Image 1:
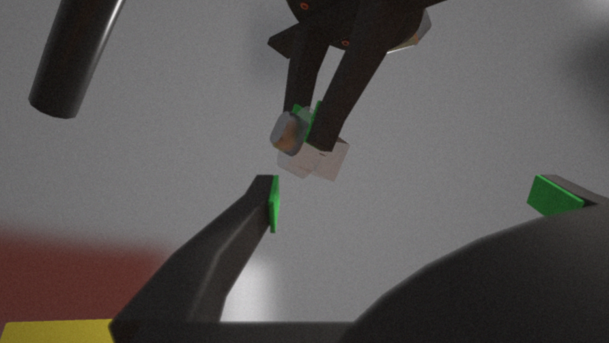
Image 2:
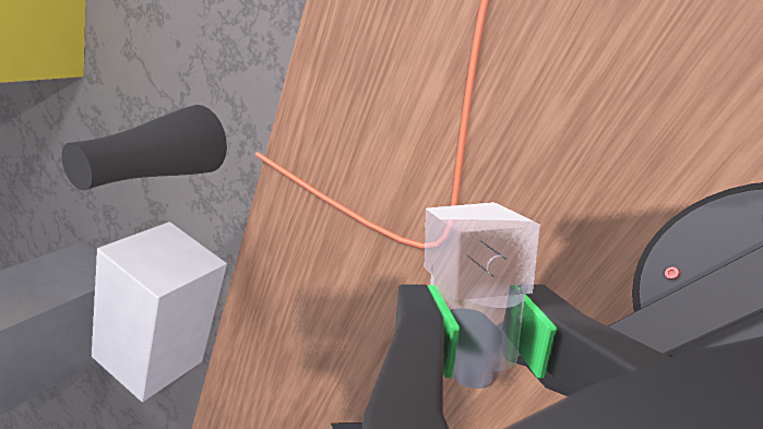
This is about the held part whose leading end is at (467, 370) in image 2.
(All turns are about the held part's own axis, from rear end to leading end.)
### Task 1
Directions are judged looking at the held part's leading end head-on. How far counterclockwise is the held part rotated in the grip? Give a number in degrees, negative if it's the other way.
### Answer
-5

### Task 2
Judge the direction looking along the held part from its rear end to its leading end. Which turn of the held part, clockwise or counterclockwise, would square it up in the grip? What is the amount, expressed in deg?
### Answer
clockwise, 5 degrees

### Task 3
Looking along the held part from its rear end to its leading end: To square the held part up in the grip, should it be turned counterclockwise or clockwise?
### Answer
clockwise
